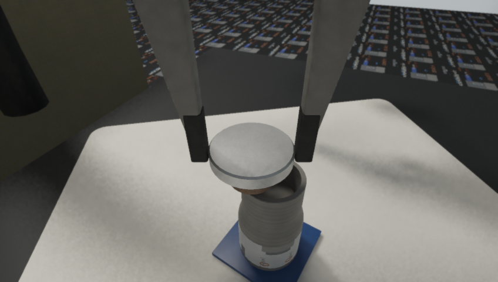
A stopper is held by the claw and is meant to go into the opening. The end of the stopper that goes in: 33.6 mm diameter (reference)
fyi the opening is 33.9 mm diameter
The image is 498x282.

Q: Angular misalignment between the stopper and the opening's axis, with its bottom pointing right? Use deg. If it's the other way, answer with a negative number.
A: 0

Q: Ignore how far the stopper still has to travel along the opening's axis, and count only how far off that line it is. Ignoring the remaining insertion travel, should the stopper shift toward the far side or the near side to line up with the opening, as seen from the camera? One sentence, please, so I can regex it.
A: It should shift toward the far side.

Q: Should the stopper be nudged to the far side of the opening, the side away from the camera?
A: Yes

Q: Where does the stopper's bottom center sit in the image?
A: (251, 176)

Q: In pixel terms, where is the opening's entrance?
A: (273, 176)

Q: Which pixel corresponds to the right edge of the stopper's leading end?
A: (274, 177)

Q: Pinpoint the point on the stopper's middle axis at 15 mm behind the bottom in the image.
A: (251, 157)

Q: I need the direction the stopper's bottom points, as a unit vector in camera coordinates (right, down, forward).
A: [0.01, 0.78, 0.63]

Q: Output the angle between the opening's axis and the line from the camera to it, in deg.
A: 43 degrees

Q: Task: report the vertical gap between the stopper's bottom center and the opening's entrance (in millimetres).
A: 2.8 mm

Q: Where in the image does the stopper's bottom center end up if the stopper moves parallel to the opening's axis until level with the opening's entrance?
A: (251, 179)

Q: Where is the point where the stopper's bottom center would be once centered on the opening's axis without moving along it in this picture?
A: (273, 173)
